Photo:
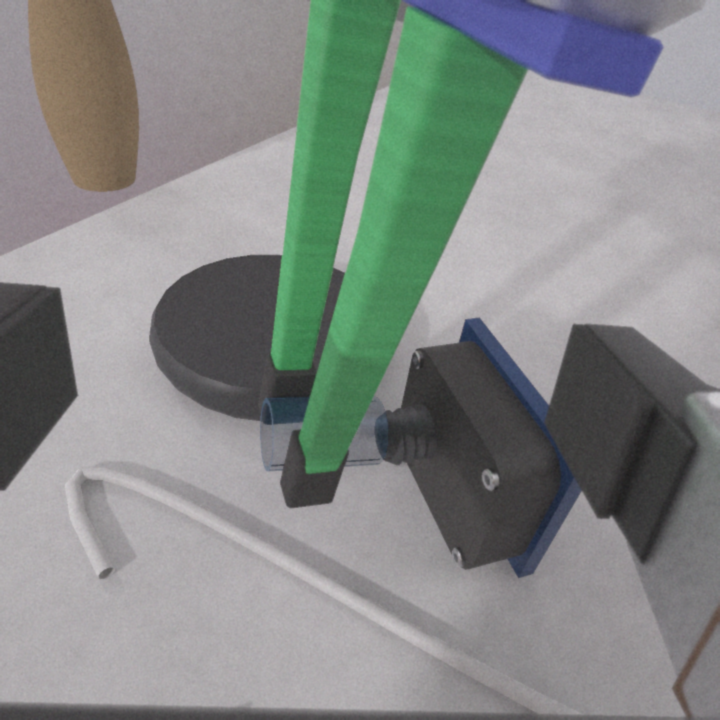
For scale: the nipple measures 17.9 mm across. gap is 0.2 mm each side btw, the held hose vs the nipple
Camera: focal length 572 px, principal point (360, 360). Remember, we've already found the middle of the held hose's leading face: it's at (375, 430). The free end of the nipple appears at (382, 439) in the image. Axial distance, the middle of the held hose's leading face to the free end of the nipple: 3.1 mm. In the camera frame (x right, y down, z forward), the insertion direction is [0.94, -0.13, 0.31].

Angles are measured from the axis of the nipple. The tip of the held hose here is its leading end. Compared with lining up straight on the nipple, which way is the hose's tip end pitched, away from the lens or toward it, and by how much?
Away from the lens, 3°

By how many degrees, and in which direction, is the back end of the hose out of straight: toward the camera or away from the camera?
3°, toward the camera

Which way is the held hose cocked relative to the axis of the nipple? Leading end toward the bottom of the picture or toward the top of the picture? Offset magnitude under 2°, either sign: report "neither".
Down

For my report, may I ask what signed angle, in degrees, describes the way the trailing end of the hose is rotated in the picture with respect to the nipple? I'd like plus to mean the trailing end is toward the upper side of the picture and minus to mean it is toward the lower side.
+7°

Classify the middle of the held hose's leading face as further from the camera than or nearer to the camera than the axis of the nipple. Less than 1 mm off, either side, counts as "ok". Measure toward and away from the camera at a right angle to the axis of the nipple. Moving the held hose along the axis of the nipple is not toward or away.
Nearer

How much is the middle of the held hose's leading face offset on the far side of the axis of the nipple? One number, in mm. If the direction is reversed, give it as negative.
-4

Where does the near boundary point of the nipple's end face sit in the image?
(389, 438)

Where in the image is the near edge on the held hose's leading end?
(388, 427)

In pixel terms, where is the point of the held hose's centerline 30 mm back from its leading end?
(279, 434)

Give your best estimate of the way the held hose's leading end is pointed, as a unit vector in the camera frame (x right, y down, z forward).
[0.94, 0.01, 0.34]

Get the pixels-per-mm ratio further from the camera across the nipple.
1.0

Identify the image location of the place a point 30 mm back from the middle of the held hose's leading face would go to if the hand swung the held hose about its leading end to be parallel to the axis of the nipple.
(280, 447)

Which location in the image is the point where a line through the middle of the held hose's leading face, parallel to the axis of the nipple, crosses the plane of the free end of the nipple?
(384, 428)
